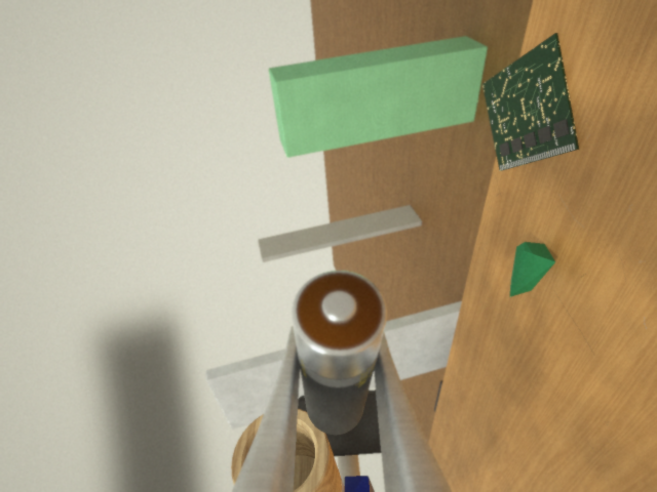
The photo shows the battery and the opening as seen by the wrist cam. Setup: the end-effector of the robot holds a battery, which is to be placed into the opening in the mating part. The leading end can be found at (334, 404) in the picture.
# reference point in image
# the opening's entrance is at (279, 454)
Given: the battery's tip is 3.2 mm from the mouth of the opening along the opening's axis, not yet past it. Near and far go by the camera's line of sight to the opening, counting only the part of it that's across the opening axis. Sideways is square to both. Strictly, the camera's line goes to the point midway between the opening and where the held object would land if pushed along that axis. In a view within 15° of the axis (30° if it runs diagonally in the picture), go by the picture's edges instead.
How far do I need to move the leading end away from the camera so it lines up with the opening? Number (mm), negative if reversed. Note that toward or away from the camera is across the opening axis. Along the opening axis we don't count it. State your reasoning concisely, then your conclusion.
Leading end at (334, 404), opening at (279, 454)
Gap along the axis ≈ 3.2 mm
Pushed straight in, it lands at (336, 410)
Its miss has a component of 13.7 px away from the camera
Scale that way ≈ 3.91 px/mm
Offset = 13.7 / 3.91 = 3.5 mm
Answer: -3.5
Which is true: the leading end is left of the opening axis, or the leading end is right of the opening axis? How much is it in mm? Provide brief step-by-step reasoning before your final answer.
Leading end at (334, 404), opening at (279, 454)
Gap along the axis ≈ 3.2 mm
Pushed straight in, it lands at (336, 410)
Its miss has a component of 69.7 px right
Scale that way ≈ 4.17 px/mm
Offset = 69.7 / 4.17 = 16.7 mm
Answer: right, 16.7 mm
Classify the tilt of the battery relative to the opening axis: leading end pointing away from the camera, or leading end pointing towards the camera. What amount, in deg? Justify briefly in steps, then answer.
Leading end at (334, 404)
50 mm back along its center line: (339, 308)
If it were straight, that would be at (293, 258)
The difference has a component of 57.0 px towards the camera
At about 4.56 px/mm, that's 57.0 / 4.56 = 12.5 mm
Its tail end leans asin(12.5 / 50) = 14° that way, so its leading end points away from the camera
Answer: away, 14°
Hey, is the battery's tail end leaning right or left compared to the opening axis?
right
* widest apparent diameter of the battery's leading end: 59 px
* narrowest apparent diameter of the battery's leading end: 57 px
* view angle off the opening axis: 26°
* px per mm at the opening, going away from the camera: 4.1
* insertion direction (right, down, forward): [0.15, 0.75, 0.65]
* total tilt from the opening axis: 15°
